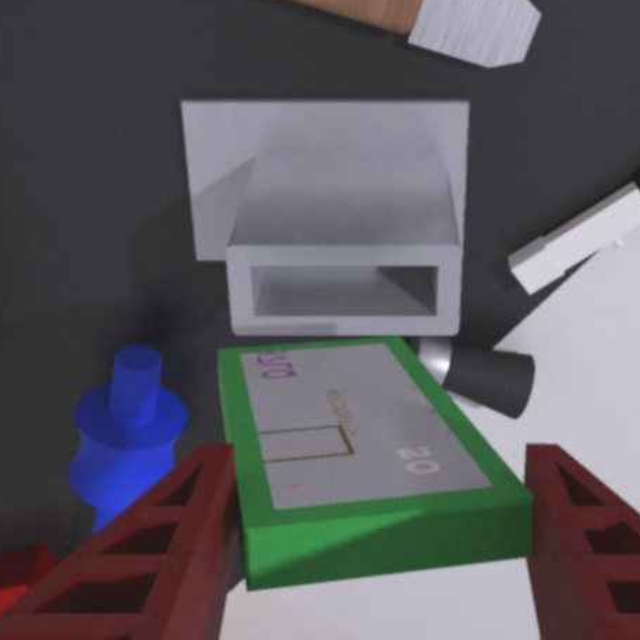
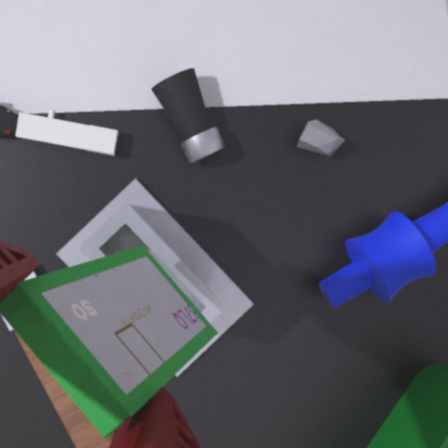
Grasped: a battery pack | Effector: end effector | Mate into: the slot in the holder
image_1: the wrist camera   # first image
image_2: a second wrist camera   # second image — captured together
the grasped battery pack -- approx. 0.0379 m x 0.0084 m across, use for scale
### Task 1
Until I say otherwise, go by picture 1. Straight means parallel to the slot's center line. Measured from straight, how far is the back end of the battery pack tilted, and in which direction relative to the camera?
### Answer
18°, toward the camera
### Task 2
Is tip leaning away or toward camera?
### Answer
away
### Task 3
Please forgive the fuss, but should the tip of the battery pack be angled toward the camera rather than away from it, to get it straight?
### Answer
Yes
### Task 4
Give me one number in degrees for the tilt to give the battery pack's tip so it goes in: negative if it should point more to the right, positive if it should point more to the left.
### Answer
-10°
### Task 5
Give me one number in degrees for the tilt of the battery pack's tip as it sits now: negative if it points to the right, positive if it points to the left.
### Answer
+10°
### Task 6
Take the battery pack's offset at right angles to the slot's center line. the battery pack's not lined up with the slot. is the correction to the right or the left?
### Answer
to the right
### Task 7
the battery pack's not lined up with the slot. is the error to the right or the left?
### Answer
to the left
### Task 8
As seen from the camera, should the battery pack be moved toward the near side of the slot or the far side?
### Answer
near
